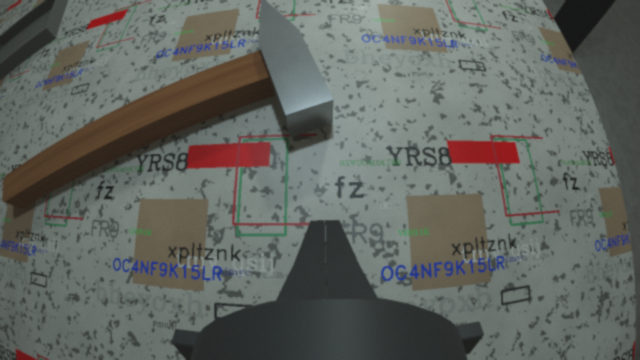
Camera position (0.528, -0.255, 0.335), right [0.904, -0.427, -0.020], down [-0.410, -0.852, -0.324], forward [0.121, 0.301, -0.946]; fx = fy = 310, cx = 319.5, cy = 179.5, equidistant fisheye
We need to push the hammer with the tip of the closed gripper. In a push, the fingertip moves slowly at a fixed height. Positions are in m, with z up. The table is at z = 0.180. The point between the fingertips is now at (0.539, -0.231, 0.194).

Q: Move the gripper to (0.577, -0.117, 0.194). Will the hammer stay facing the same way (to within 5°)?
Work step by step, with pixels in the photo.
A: The push goes from (324, 223) to (301, 32).
In the photo, it goes mostly up.
The center of mass is at (262, 75).
The push's line passes right of the center of mass.
Pushing up, right of the center of mass, turns it counterclockwise.
Answer: No.
